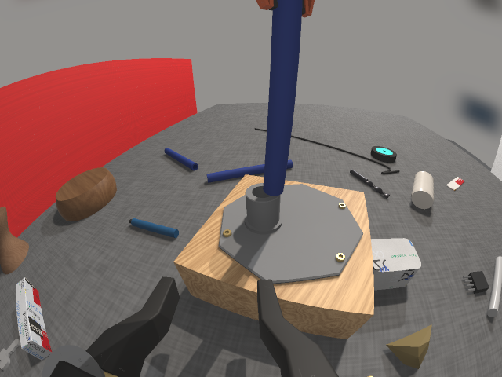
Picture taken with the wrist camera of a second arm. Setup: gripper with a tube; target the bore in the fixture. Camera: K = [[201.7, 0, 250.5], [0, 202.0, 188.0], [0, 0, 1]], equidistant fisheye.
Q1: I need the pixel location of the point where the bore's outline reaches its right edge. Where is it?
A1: (273, 191)

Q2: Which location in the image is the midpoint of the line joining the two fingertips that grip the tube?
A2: (287, 11)

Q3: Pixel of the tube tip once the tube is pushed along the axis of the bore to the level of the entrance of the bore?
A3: (273, 191)

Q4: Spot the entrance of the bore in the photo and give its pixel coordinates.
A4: (262, 191)

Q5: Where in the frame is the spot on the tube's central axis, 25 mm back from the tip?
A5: (277, 152)

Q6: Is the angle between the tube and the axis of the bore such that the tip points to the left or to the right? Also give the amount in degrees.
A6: left, 4°

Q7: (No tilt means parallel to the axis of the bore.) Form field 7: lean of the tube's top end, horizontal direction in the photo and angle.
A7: Right, 4°

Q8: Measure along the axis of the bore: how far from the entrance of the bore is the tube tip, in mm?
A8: 2 mm

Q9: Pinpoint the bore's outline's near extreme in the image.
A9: (262, 197)

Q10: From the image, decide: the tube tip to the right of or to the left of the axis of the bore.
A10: right

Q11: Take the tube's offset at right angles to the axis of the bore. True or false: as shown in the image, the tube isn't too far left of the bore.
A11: True

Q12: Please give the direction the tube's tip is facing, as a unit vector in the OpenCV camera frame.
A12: [-0.02, 0.78, 0.63]

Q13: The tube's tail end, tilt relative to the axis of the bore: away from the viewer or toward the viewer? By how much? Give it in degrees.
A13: toward, 7°

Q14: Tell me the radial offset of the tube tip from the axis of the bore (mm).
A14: 6 mm
